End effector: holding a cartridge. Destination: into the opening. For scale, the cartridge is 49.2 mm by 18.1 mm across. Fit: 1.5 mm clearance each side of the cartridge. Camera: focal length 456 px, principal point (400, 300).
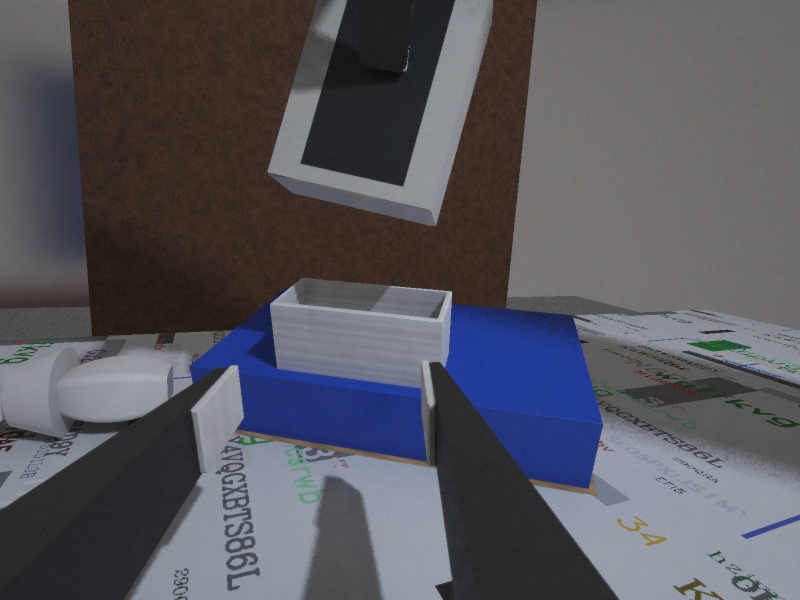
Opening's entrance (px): (364, 297)
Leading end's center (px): (354, 201)
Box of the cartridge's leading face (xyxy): [269, 174, 433, 226]
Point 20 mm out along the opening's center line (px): (362, 238)
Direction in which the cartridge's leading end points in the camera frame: [-0.27, 0.96, -0.03]
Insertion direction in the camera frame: [-0.01, 0.92, 0.40]
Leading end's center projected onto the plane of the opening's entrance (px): (357, 298)
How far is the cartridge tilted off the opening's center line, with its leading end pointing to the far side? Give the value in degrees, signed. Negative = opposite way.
-24
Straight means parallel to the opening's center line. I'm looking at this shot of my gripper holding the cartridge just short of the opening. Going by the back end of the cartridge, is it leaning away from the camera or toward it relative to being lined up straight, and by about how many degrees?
Away from the camera, 24°
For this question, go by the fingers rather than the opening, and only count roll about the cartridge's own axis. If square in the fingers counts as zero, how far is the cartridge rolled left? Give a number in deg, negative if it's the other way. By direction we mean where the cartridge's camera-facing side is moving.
7
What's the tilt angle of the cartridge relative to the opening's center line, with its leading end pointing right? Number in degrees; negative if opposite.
-17
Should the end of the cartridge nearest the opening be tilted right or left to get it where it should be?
right
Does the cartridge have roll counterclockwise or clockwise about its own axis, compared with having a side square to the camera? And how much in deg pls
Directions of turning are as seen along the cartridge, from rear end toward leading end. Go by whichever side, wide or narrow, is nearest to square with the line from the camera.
19° clockwise
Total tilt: 29°
